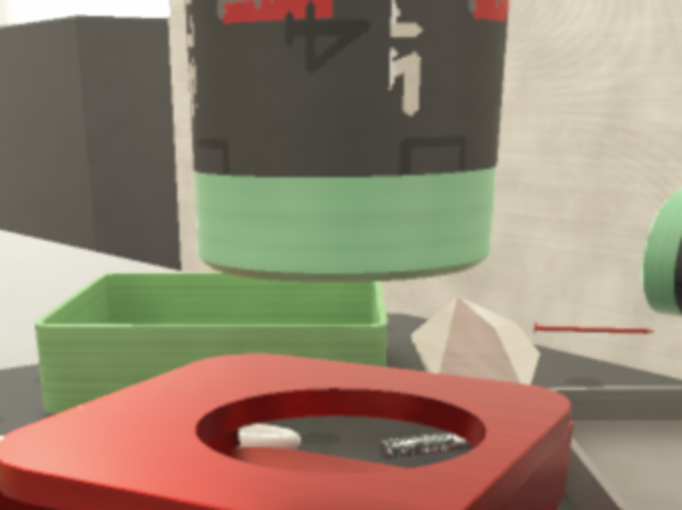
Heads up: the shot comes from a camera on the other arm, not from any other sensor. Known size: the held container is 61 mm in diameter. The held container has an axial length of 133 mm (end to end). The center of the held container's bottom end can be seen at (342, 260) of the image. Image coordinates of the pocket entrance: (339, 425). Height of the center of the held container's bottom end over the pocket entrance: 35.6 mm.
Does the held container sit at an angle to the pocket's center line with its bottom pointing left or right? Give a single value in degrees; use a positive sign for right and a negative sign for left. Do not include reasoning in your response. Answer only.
0
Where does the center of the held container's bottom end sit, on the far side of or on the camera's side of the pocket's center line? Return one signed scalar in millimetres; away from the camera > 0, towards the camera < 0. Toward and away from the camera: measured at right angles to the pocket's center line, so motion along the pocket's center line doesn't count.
0.4
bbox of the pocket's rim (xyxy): [195, 388, 486, 473]
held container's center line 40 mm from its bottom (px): (345, 43)
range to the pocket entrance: 23.3 cm
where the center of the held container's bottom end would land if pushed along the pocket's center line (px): (339, 424)
